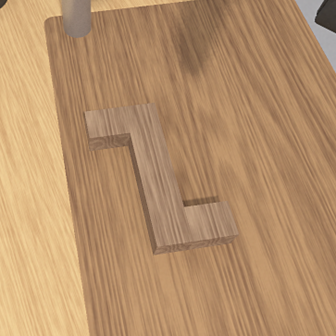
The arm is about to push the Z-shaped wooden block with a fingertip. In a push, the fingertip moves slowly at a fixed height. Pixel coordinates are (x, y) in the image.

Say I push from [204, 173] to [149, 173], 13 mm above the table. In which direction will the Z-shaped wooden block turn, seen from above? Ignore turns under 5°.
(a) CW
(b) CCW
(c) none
c
